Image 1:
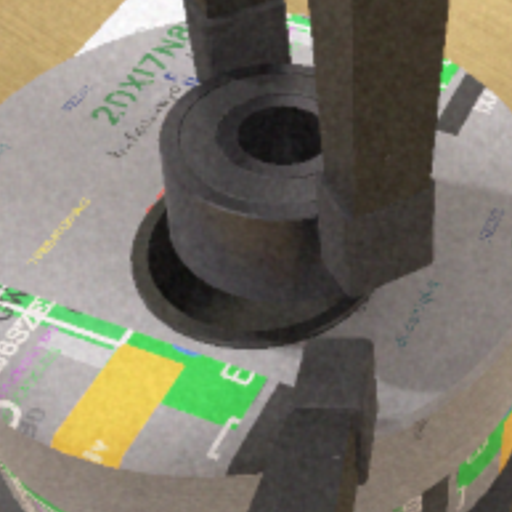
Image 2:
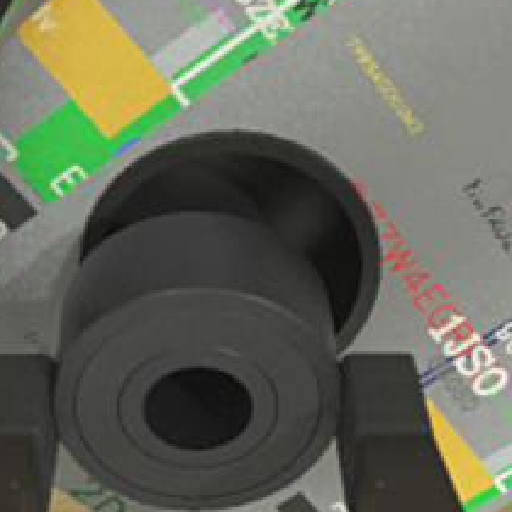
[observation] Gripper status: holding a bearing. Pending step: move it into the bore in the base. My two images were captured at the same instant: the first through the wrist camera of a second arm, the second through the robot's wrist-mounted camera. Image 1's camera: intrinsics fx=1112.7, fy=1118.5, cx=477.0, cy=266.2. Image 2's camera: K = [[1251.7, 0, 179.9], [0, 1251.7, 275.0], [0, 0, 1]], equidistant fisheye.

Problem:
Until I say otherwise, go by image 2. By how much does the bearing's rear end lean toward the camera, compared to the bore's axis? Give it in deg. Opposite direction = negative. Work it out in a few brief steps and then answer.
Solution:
If it were straight, the bearing would be seen about 32° from end-on
It's seen about 37° from end-on
Its rear end leans 37 - 32 = 5° away from the camera, so its leading end points toward the camera
So: -5
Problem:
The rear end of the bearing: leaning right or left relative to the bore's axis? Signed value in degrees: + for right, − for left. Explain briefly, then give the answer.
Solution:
Leading end at (195, 327)
10 mm back along its center line: (196, 375)
If it were straight, that would be at (195, 370)
The difference has a component of 1.0 px right
At about 8.12 px/mm, that's 1.0 / 8.12 = 0.1 mm
Its rear end leans asin(0.1 / 10) = 1° that way, so its leading end points left
So: +1
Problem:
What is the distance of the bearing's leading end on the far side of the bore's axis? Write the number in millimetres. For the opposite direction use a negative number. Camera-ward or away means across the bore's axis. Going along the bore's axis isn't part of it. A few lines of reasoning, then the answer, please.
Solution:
Image 2: leading end at (195, 327), bore at (230, 274)
Image 1: leading end at (285, 218), bore at (260, 243)
Let g be the gap along the axis, d the offset away from image 2's camera, and s the offset to the right in image 2
s ≈ -4.8 mm
In image 2 it looks 6.6 mm out along the axis: 0.49 g + 0.87 d + 0.02 s = 6.6
In image 1 it looks 3.3 mm out along the axis: 0.68 g + 0.25 d + 0.69 s = 3.3
Solving: g = 8.7 mm, d = 2.8 mm
So: +2.8
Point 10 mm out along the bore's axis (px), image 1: (254, 199)
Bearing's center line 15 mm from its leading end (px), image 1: (284, 143)
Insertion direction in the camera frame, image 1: [-0.05, 0.66, 0.75]
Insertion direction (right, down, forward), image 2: [0.01, -0.49, 0.87]
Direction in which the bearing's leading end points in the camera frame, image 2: [-0.01, -0.56, 0.83]
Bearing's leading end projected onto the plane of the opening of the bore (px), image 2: (195, 293)
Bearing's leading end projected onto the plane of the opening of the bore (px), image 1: (290, 255)
